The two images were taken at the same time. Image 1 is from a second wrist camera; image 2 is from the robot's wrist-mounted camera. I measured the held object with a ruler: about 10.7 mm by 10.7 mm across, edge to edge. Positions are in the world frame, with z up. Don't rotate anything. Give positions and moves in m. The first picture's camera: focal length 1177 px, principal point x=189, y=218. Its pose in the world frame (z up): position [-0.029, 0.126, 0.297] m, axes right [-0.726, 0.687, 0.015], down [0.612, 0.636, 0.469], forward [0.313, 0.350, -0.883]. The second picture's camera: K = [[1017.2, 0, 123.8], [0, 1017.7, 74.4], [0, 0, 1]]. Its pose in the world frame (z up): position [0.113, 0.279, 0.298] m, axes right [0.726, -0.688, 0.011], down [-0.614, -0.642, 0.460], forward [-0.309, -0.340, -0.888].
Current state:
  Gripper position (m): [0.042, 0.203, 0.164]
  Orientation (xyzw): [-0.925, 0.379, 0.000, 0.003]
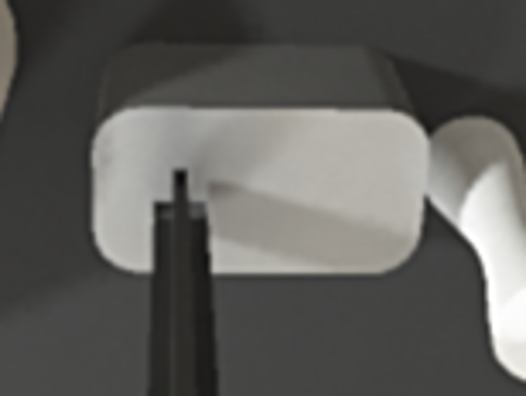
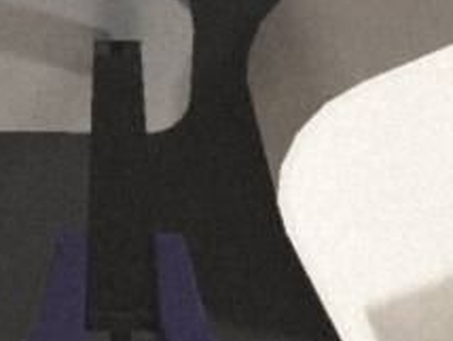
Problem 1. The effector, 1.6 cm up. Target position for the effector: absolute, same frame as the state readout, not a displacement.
[0.042, 0.203, 0.180]
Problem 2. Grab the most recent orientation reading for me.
[-0.925, 0.379, 0.000, 0.003]
